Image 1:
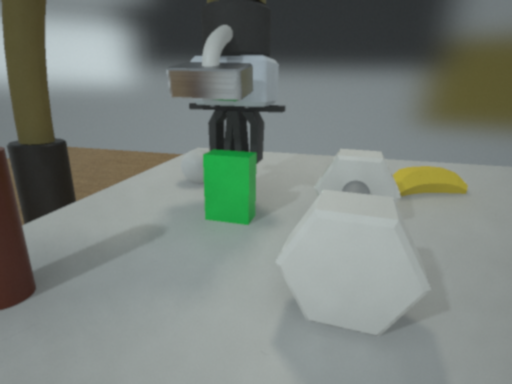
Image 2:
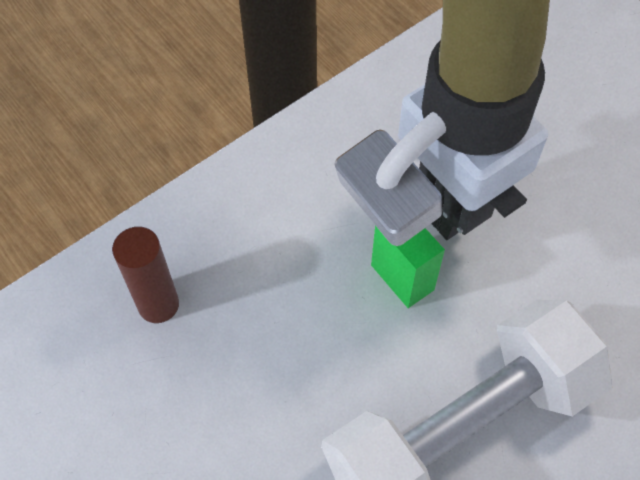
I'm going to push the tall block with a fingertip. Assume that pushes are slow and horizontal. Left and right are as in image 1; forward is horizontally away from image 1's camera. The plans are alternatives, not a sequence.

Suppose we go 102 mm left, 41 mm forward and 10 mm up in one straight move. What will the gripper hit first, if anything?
Nothing

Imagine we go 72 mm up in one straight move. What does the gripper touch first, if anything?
Nothing

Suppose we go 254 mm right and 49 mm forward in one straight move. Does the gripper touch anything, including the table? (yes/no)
yes

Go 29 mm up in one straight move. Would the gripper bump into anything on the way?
No.
